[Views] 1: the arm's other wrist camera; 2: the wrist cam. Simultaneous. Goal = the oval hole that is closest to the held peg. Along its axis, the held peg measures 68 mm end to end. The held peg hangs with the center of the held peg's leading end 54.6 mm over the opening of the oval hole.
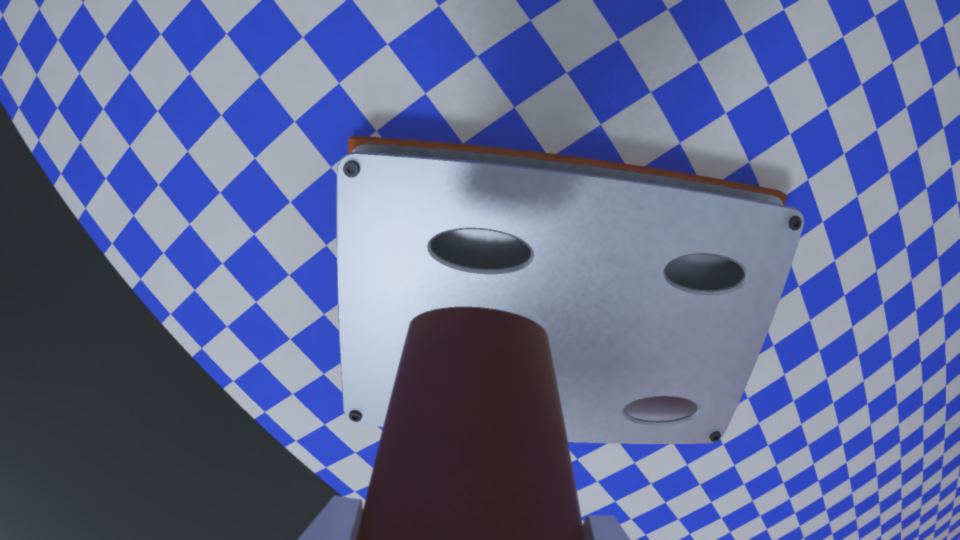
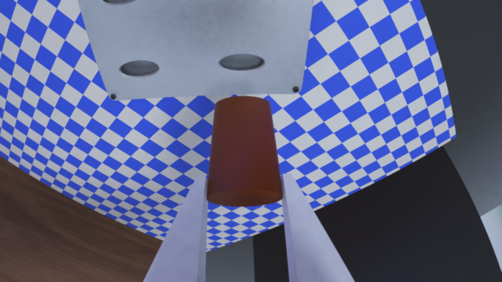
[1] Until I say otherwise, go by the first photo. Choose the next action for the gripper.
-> It's lined up and straight, so push it straight in.
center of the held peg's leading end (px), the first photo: [478, 333]
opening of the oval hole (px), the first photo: [480, 251]
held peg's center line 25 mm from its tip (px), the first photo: [476, 395]
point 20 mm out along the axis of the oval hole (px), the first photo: [480, 275]
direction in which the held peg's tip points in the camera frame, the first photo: [0.01, -0.41, 0.91]
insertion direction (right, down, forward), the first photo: [0.01, -0.41, 0.91]
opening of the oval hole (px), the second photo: [241, 63]
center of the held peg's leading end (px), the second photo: [242, 105]
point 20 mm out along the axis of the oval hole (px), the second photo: [242, 76]
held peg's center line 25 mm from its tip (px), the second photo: [243, 132]
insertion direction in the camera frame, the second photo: [-0.04, -0.72, 0.69]
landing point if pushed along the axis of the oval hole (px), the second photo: [241, 63]
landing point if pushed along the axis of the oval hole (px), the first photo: [480, 251]
